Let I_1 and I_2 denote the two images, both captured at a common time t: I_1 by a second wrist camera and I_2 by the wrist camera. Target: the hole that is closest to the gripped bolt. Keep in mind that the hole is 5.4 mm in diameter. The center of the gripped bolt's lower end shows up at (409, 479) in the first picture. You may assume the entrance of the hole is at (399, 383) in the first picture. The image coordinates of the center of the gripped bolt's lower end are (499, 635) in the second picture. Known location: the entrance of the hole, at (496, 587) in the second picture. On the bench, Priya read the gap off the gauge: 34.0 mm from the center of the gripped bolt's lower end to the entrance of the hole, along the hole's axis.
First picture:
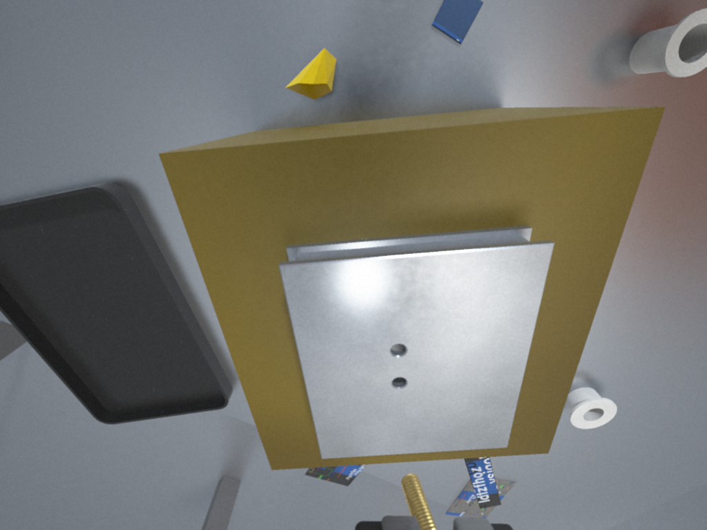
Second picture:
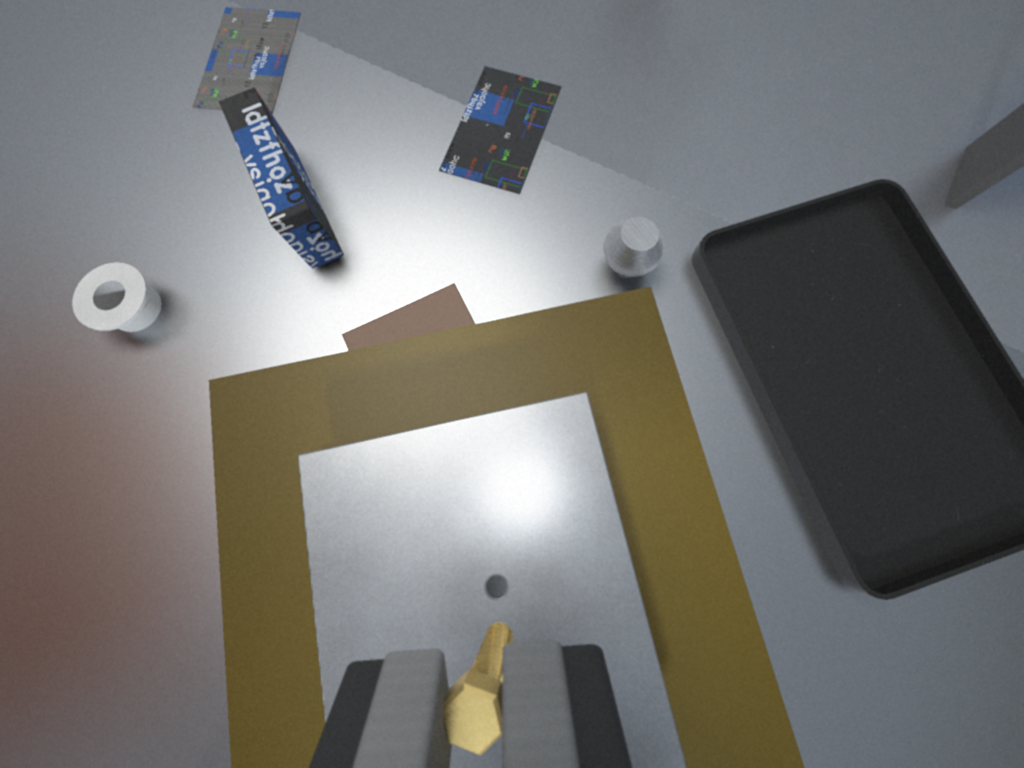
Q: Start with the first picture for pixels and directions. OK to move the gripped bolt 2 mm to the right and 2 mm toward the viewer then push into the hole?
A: Not yet. That move goes the wrong way. Swing the gripped bolt's back end 10 degrees to the left and 7 degrees away from the viewer, pivoting on its tip. Move the gripped bolt 2 mm to the right and 2 mm away from the viewer. Then slide it straight in.
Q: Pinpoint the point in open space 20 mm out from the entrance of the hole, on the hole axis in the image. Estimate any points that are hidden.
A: (408, 434)
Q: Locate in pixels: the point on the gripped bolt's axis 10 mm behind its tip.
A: (422, 520)
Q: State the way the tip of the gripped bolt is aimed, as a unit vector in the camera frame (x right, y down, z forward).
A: [-0.15, -0.31, 0.94]
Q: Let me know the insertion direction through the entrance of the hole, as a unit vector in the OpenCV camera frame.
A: [-0.01, -0.46, 0.89]
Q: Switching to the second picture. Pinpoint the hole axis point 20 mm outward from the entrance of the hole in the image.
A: (491, 607)
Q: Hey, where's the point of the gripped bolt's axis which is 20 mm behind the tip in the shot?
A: (474, 711)
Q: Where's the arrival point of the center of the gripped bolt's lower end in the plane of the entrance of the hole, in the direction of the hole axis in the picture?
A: (505, 592)
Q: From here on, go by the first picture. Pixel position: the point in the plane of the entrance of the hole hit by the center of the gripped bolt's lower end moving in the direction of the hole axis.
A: (393, 380)
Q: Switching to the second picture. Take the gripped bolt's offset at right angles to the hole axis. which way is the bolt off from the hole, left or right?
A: right
